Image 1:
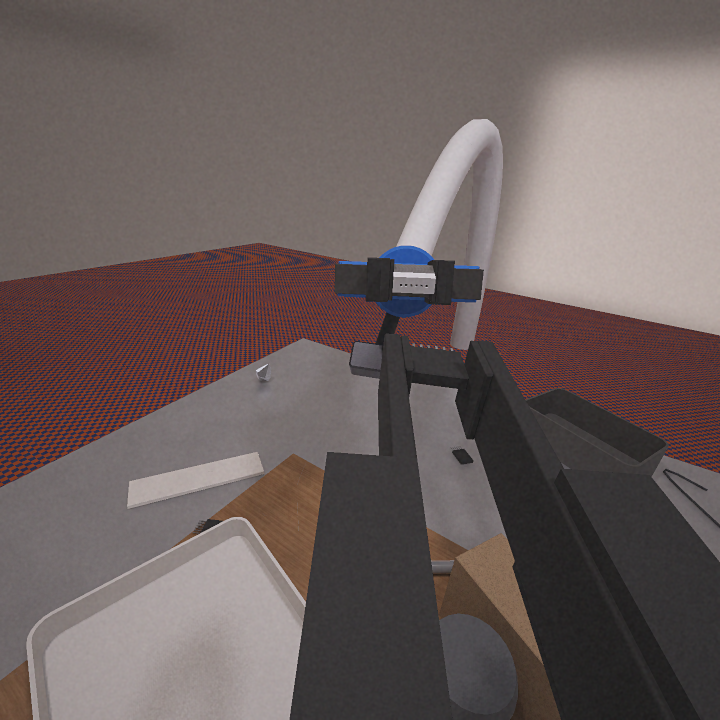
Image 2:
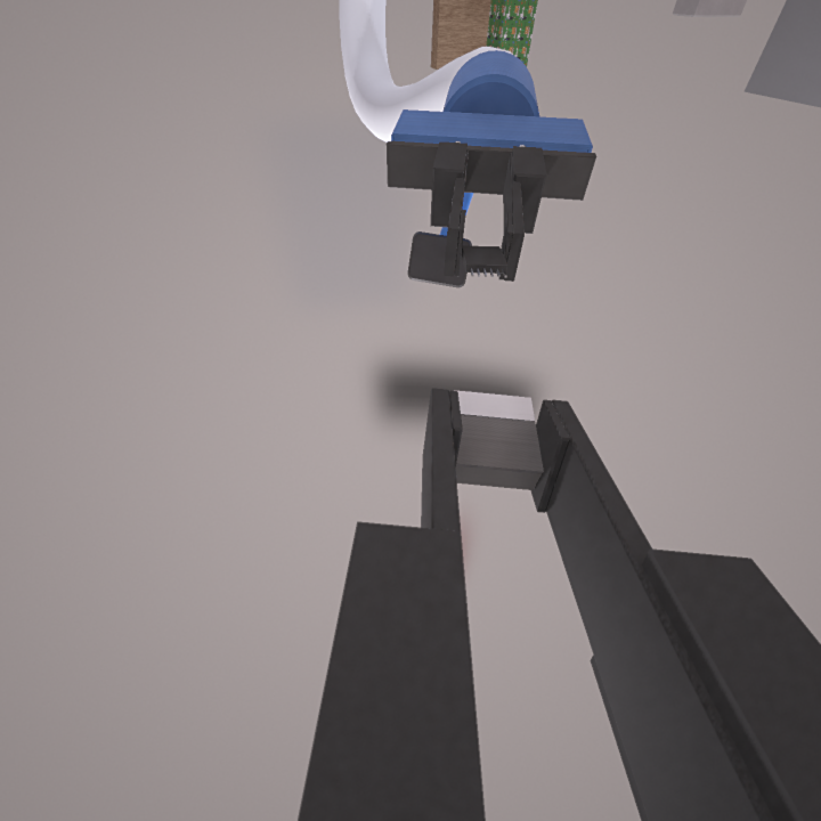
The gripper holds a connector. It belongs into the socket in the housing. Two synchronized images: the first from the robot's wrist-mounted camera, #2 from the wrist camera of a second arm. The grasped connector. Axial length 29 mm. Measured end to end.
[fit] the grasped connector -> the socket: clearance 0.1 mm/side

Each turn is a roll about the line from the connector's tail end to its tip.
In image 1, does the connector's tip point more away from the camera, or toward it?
away
